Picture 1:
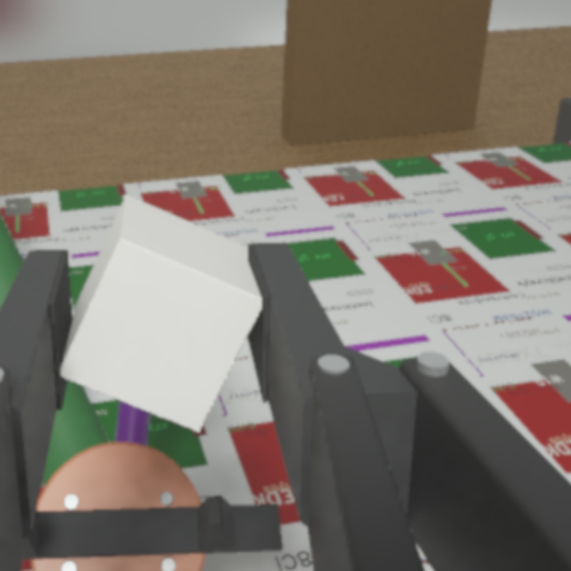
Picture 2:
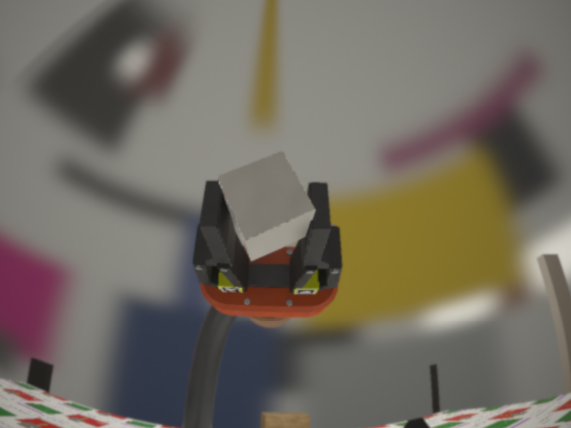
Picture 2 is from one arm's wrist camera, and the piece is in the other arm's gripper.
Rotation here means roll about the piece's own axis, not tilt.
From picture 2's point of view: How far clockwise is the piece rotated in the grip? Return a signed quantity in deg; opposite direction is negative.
-26
